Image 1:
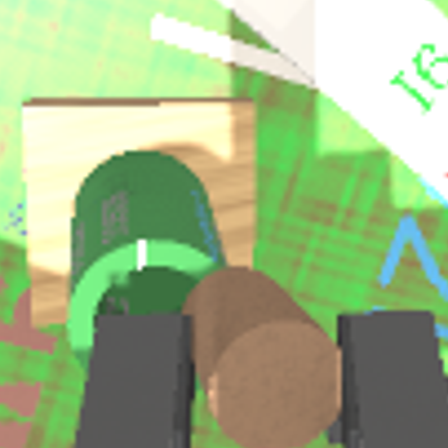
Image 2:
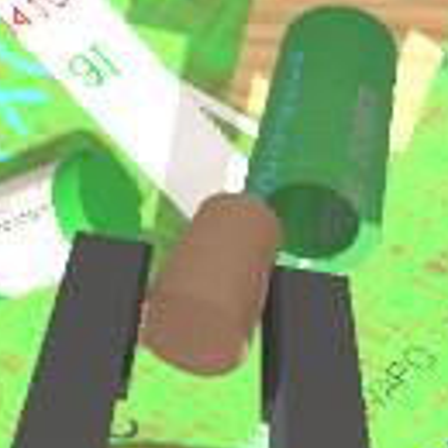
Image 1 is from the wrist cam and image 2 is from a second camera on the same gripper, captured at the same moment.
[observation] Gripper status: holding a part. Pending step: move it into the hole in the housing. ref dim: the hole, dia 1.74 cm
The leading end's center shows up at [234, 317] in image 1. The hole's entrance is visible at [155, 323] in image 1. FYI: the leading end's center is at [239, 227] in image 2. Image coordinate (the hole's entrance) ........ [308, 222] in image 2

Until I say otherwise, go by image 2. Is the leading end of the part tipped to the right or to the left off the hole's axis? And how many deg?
Right, 7°
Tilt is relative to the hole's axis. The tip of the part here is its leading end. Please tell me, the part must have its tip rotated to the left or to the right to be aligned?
To the left.
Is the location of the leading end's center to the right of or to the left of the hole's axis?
Left
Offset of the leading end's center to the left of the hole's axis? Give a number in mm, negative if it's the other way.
11.1
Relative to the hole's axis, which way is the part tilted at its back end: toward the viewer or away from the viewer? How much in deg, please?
0°
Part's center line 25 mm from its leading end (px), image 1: [279, 387]
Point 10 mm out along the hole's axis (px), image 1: [158, 349]
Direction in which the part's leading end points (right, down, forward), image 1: [-0.26, -0.33, 0.91]
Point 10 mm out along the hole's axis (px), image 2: [301, 263]
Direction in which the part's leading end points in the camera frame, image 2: [0.29, -0.55, 0.79]
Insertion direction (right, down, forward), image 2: [0.17, -0.58, 0.80]
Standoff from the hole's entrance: 3.7 mm
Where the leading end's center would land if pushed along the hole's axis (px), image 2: [243, 212]
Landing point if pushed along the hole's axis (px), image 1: [232, 308]
